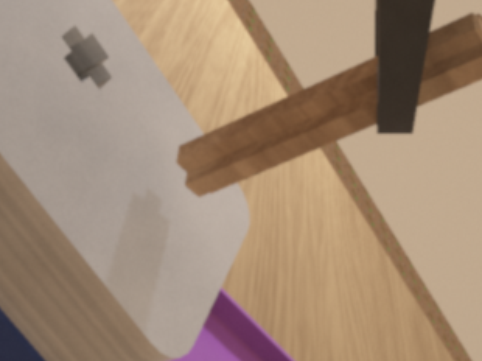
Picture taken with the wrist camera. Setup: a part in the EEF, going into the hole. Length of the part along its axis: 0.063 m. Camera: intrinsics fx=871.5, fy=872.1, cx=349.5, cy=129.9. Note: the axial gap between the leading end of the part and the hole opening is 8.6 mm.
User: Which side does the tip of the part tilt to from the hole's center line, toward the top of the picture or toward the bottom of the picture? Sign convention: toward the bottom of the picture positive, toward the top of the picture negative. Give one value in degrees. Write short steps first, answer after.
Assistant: Tip at (192, 171)
50 mm back along its center line: (422, 70)
If it were straight, that would be at (422, 70)
The difference has a component of 0.0 px toward the top of the picture
At about 5.82 px/mm, that's 0.0 / 5.82 = 0.0 mm
Its rear end leans asin(0.0 / 50) = 0° that way
Answer: 0

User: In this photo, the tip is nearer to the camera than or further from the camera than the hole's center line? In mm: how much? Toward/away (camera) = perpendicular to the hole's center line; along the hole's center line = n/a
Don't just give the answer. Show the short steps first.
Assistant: Tip at (192, 171), hole at (87, 57)
Gap along the axis ≈ 8.6 mm
Pushed straight in, it lands at (158, 186)
Its miss has a component of 4.0 px further from the camera
Scale that way ≈ 3.04 px/mm
Offset = 4.0 / 3.04 = 1.3 mm
Answer: Further, 1.3 mm

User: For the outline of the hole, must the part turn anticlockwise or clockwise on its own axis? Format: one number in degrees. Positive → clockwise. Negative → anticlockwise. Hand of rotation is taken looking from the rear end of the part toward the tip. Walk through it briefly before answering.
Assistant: Across its tip, its midline runs from (177, 157) to (207, 184)
Matched to the hole, that would run from (179, 152) to (205, 189)
So it's rolled about 20° anticlockwise
Answer: 20
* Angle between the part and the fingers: 59°
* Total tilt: 0°
